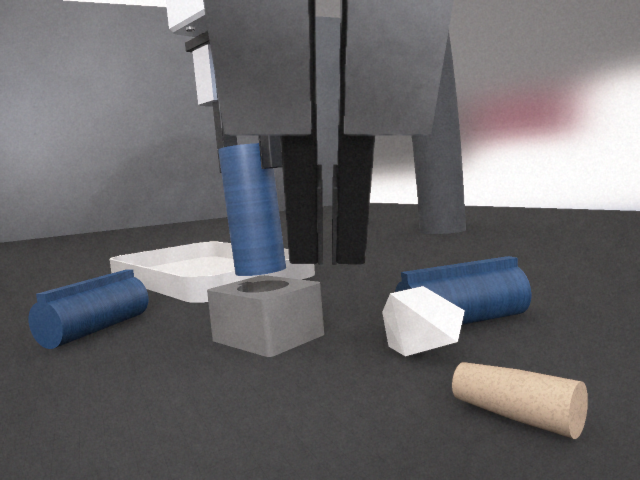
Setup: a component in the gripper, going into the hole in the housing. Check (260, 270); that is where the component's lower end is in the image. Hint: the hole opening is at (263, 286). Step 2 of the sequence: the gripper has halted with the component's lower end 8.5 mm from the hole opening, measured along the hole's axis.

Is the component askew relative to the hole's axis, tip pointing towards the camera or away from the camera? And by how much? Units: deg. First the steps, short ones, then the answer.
If it were straight, the component would be seen about 80° from end-on
It's seen about 82° from end-on
Its rear end leans 82 - 80 = 2° away from the camera, so its tip points towards the camera
Answer: towards, 2°

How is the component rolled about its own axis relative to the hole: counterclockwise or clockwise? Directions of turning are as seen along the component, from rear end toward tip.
clockwise

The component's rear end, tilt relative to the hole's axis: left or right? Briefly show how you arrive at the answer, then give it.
Tip at (260, 270)
50 mm back along its center line: (249, 184)
If it were straight, that would be at (252, 184)
The difference has a component of 2.9 px left
At about 1.77 px/mm, that's 2.9 / 1.77 = 1.6 mm
Its rear end leans asin(1.6 / 50) = 2° that way, so its tip points right
Answer: left
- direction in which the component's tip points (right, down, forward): [0.12, 0.99, 0.10]
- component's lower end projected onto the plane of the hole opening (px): (262, 285)
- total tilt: 3°
